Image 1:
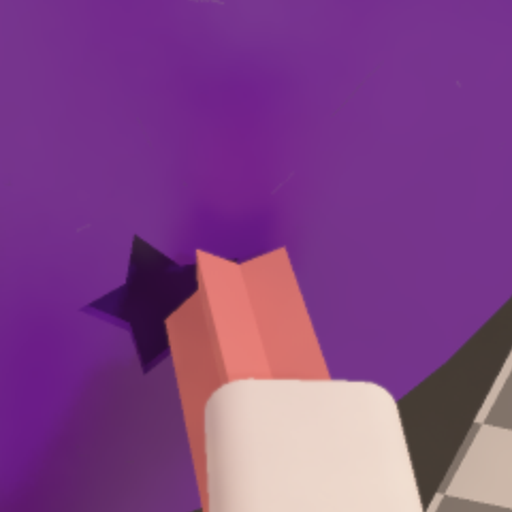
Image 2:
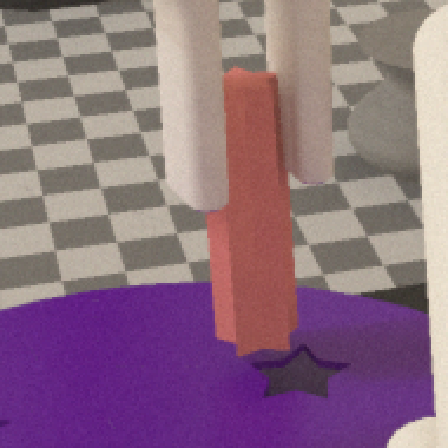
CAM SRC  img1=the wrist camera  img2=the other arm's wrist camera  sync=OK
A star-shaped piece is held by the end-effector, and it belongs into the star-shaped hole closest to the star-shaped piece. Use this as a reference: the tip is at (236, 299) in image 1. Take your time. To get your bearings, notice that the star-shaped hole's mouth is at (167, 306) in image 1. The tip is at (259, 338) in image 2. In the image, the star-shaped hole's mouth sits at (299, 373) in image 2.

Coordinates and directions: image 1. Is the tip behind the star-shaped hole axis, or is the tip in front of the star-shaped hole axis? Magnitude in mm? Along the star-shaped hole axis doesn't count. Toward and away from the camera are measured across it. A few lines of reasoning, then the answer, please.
Image 1: tip at (236, 299), star-shaped hole at (167, 306)
Image 2: tip at (259, 338), star-shaped hole at (299, 373)
Let g be the gap along the axis, d the offset away from image 1's camera, and s the offset to the right in image 1
s ≈ 8.2 mm
In image 1 it looks -0.7 mm out along the axis: 0.55 g + 0.83 d - 0.04 s = -0.7
In image 2 it looks 7.1 mm out along the axis: 0.83 g + 0.29 d + 0.48 s = 7.1
Solving: g = 5.2 mm, d = -3.9 mm
Answer: 3.9 mm in front
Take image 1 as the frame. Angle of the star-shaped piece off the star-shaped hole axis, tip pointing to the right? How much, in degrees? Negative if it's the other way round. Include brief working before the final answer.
Tip at (236, 299)
10 mm back along its center line: (250, 350)
If it were straight, that would be at (241, 349)
The difference has a component of 9.5 px to the right
At about 9.15 px/mm, that's 9.5 / 9.15 = 1.0 mm
Its rear end leans asin(1.0 / 10) = 6° that way, so its tip points to the left
Answer: -6
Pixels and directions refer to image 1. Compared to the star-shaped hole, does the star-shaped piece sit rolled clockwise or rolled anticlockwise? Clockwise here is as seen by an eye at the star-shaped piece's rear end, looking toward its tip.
anticlockwise
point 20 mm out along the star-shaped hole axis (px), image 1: (168, 408)
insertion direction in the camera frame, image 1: [-0.04, -0.60, 0.80]
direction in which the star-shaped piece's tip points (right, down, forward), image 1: [-0.15, -0.62, 0.77]
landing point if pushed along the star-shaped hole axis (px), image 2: (260, 360)
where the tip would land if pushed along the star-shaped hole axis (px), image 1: (233, 275)
